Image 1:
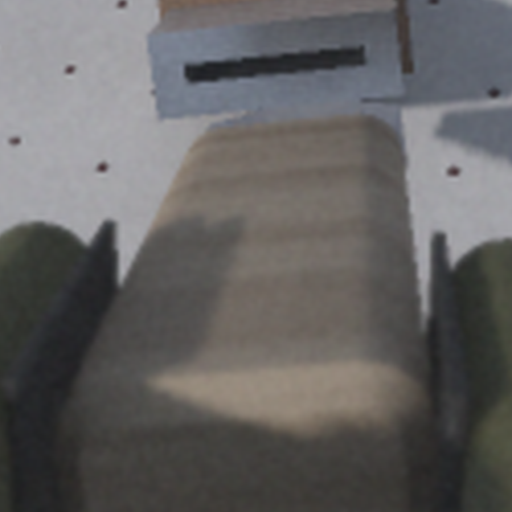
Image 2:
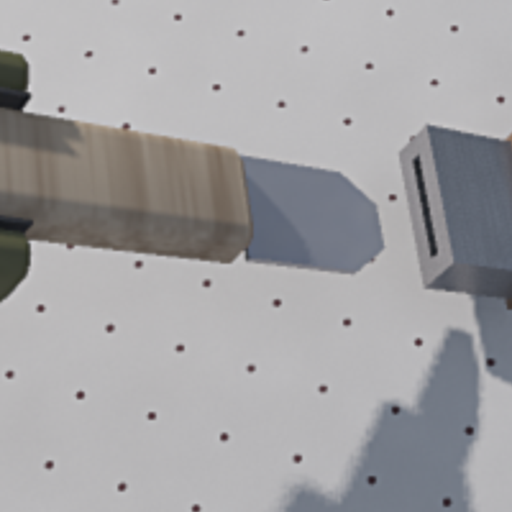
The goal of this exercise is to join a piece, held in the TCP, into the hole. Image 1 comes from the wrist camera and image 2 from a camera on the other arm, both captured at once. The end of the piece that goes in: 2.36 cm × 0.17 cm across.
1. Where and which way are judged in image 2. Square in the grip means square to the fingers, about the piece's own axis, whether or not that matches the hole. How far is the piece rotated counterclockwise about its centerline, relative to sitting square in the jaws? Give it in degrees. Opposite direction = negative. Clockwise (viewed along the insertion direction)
+7.7
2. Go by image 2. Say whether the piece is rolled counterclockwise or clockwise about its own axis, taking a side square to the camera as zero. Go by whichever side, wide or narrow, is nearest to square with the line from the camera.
Counterclockwise
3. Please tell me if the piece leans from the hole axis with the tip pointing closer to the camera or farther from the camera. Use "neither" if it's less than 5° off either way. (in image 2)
neither
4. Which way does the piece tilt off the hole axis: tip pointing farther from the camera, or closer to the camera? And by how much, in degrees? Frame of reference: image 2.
1.2° farther
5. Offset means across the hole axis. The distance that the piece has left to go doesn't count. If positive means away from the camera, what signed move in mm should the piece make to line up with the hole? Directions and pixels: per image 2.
-0.9 mm
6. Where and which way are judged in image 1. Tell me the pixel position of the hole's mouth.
(274, 64)
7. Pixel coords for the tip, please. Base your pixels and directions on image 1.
(307, 107)
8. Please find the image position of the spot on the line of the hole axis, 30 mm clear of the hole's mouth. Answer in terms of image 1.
(255, 117)
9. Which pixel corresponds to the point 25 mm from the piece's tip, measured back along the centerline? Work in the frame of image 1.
(299, 155)
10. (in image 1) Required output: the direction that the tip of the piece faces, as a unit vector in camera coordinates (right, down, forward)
[0.01, -0.29, 0.96]
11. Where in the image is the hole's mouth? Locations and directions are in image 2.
(425, 205)
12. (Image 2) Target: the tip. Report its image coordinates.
(379, 227)
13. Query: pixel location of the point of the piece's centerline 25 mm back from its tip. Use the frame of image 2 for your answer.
(273, 211)
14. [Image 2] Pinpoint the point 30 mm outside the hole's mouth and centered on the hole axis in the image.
(299, 185)
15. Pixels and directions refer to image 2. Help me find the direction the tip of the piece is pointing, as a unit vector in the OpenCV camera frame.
[0.82, 0.07, 0.57]
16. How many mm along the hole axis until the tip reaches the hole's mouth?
9.7 mm
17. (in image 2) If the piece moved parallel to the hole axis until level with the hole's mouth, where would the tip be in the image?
(418, 233)
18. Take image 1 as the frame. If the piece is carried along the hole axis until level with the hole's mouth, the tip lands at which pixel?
(311, 91)
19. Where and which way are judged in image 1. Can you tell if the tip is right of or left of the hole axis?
Right
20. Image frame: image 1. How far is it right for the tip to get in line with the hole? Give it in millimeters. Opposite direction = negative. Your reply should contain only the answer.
-4.9
